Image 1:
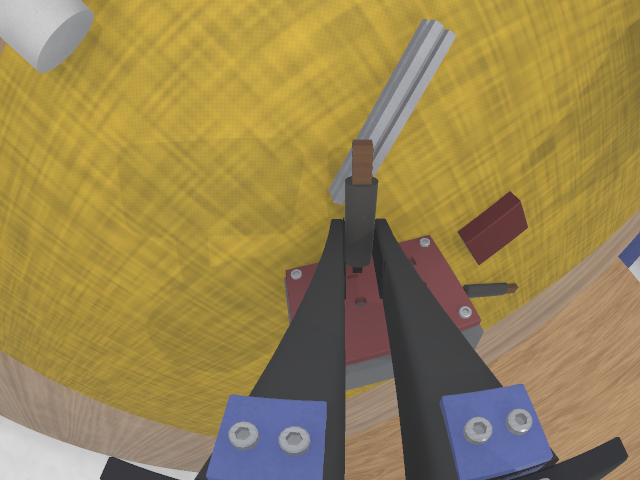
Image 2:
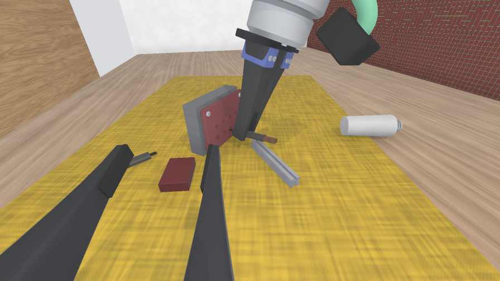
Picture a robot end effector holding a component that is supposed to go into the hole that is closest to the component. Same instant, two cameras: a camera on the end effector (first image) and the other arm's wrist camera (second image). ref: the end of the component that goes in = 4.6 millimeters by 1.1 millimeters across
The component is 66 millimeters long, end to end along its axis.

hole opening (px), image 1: (352, 276)
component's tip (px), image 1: (357, 272)
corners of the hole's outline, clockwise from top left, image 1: (346, 276), (357, 273), (358, 276), (347, 279)
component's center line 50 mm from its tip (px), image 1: (361, 183)
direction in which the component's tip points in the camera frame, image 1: [0.05, 0.71, 0.70]
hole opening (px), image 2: (230, 127)
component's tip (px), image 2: (229, 129)
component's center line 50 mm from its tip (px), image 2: (263, 138)
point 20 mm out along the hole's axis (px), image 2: (244, 130)
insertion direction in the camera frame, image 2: [-0.89, -0.24, 0.40]
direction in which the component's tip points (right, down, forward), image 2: [-0.83, -0.23, 0.51]
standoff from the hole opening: 0 mm
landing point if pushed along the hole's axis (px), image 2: (229, 129)
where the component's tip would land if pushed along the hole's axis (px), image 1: (357, 272)
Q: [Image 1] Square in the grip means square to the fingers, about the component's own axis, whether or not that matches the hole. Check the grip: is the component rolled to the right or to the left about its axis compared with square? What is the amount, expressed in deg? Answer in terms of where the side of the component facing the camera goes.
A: Hard to tell from this view: somewhere between 9° left and 23° right. I'd look again from closer, or from another side.
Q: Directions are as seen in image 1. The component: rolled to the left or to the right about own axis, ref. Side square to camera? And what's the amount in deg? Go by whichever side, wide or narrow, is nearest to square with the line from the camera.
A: Hard to tell from this view: somewhere between 20° left and 11° right. I'd look again from closer, or from another side.
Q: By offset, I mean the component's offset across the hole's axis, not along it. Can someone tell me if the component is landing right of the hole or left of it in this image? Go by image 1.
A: It's landing right of it.
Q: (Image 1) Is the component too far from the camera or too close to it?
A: Too far from the camera, by 2 mm.
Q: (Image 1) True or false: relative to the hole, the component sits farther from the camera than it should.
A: True
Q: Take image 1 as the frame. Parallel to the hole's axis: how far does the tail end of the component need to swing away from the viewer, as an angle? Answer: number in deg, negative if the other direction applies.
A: 3
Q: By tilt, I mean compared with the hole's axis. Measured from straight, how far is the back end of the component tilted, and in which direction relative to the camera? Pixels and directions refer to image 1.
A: 3°, toward the camera
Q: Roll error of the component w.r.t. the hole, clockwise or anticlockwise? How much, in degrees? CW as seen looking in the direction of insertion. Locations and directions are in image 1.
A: Unclear from this view: probably between 39° clockwise and 7° clockwise. A closer look or another angle would help.
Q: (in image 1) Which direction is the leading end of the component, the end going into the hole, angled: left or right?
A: left
